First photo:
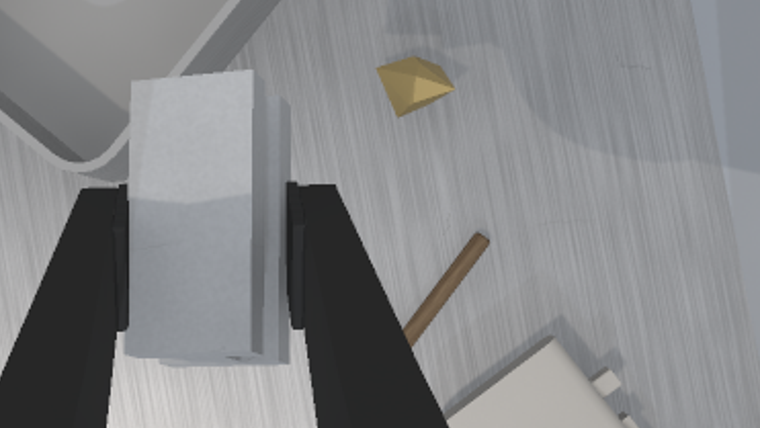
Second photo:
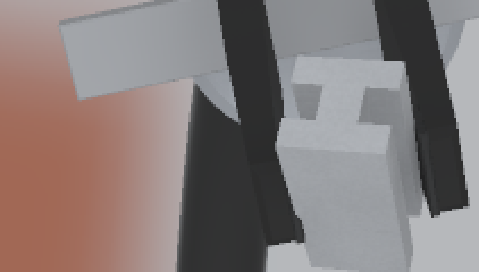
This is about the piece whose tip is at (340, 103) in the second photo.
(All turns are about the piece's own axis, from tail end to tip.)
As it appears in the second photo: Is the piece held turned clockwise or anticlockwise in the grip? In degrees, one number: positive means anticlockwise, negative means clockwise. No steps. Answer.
-19.8
